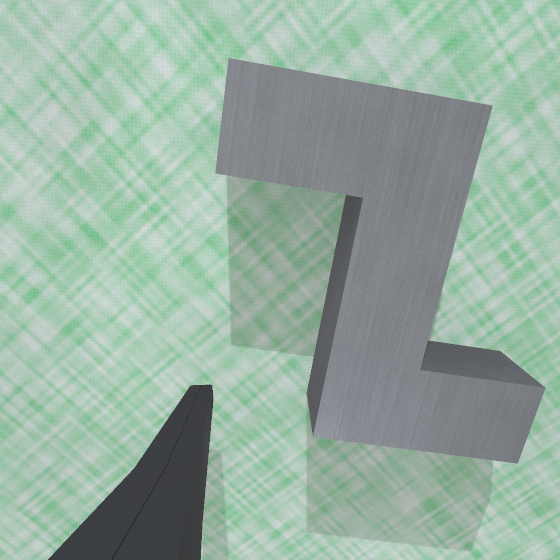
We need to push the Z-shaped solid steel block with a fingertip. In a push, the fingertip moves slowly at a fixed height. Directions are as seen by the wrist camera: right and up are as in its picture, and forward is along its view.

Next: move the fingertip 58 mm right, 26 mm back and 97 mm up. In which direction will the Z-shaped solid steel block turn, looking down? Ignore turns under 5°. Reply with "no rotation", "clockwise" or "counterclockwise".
clockwise

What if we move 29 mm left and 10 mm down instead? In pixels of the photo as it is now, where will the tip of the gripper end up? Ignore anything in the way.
(108, 422)
